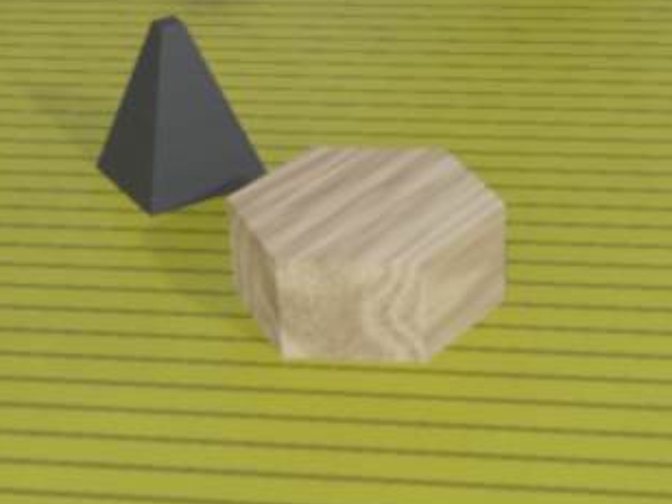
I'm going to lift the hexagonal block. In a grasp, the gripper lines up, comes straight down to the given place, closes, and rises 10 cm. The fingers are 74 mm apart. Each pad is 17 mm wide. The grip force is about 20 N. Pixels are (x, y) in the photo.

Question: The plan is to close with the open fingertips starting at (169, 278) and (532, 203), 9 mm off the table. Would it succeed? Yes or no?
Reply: Yes
